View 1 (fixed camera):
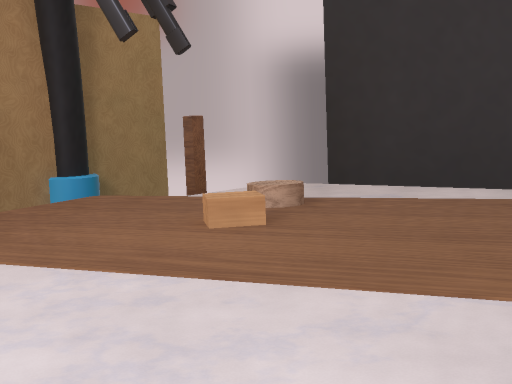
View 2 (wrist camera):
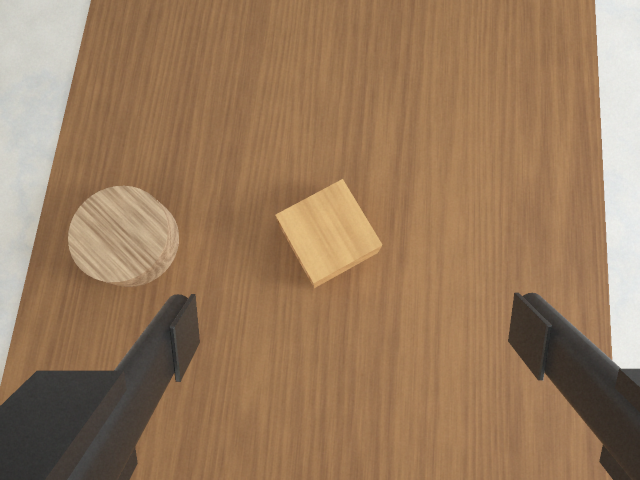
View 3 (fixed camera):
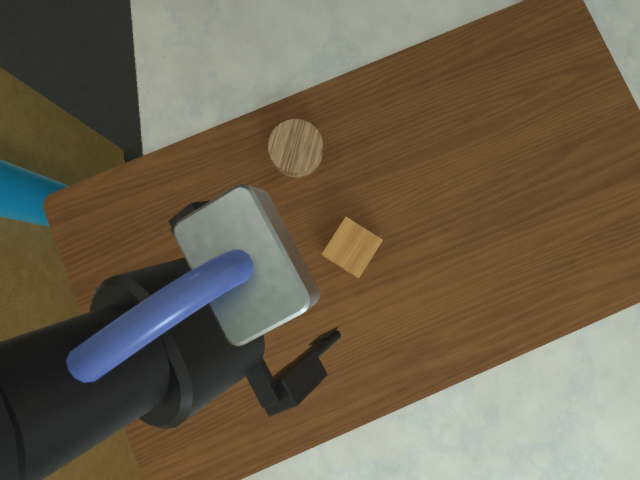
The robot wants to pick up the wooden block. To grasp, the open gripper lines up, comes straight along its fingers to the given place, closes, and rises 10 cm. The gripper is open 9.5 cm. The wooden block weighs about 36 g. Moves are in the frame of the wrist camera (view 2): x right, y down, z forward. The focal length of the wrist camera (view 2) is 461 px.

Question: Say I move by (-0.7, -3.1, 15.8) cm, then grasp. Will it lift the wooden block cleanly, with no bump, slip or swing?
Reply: Yes.

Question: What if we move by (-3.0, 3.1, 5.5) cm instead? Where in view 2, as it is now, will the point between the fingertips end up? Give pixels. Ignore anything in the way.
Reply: (273, 368)

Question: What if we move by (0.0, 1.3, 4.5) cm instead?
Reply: (345, 330)

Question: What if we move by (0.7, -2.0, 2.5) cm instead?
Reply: (369, 251)

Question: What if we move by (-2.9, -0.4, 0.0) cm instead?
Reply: (258, 304)
